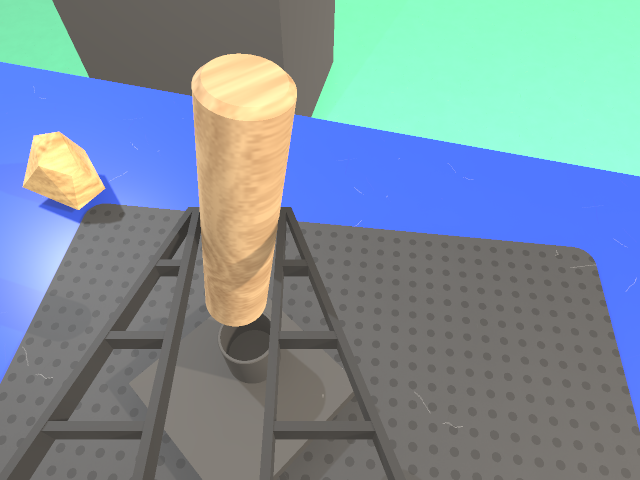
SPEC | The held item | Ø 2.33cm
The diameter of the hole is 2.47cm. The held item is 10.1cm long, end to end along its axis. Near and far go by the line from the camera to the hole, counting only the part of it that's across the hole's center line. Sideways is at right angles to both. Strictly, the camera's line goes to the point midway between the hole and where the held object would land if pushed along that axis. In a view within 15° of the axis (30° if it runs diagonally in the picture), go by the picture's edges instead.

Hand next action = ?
Swing the held item's tail end 9.6 deg left, pivoting on its bottom. Move the held item 2.2 mm farther from the camera. Then slide it straight in.
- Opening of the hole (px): (247, 334)
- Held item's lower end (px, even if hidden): (236, 301)
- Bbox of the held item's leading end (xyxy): [211, 280, 261, 323]
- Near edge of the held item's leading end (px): (243, 322)
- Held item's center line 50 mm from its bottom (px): (239, 222)
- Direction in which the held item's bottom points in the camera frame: [-0.16, 0.60, 0.78]
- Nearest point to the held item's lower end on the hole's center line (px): (234, 296)
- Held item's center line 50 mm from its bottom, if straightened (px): (212, 227)
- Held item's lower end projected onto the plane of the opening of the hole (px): (248, 338)
